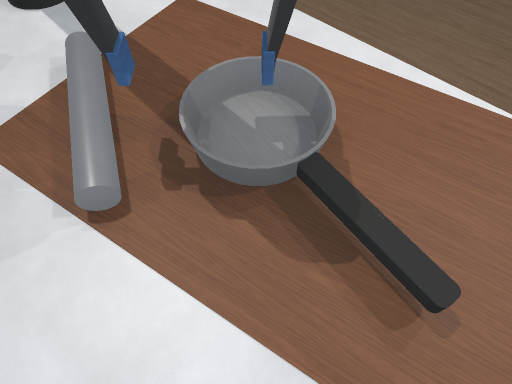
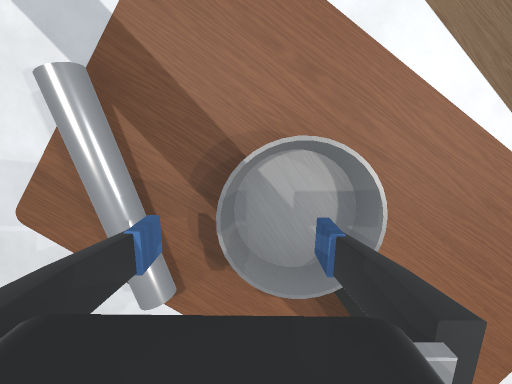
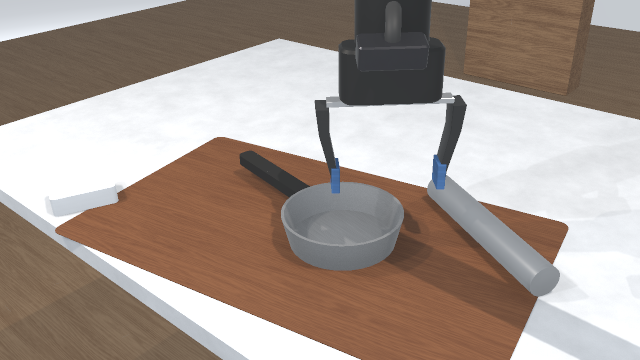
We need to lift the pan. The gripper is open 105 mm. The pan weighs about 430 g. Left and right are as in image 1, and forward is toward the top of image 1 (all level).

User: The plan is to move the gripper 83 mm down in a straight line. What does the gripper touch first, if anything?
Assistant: The pan
